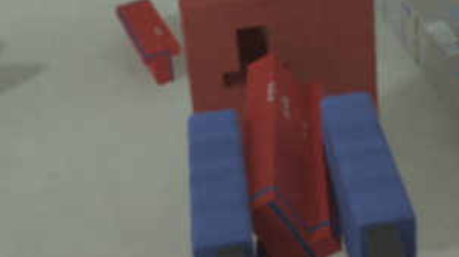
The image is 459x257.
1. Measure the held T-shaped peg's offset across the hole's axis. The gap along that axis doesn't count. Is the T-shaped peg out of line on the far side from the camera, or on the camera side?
On the far side from the camera, 4.4 mm.

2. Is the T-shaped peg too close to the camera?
No.

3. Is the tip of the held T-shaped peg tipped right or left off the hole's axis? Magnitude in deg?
right, 8°

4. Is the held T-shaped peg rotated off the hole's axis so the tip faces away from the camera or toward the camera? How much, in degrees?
away, 2°

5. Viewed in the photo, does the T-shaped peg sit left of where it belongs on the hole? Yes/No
No

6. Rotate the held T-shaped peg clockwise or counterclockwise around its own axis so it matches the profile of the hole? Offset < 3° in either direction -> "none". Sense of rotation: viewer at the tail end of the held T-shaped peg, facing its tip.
clockwise

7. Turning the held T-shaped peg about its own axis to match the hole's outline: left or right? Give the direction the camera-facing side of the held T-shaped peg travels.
right
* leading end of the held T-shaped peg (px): (279, 83)
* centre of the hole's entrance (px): (254, 56)
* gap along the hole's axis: 5.2 mm
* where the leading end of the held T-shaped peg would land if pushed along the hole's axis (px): (275, 69)
